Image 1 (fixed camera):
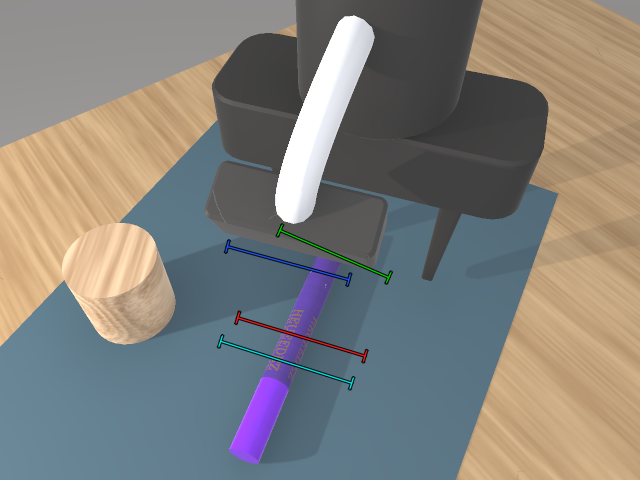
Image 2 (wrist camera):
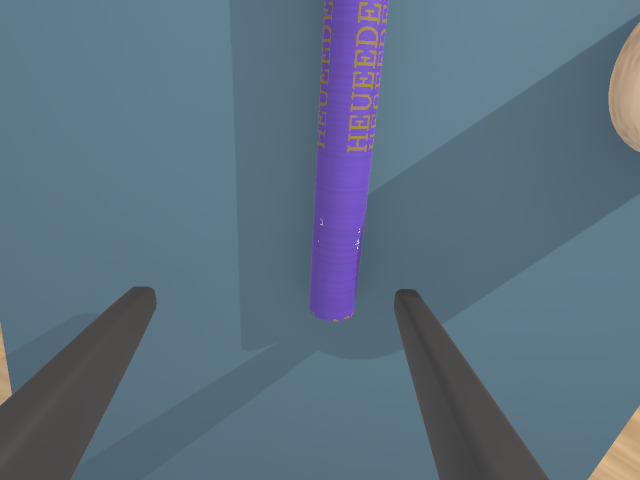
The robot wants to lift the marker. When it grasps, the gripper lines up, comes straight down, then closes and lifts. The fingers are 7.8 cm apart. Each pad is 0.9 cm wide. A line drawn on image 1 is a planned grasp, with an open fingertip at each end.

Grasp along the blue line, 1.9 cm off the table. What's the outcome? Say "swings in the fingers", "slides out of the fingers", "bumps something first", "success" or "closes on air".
closes on air
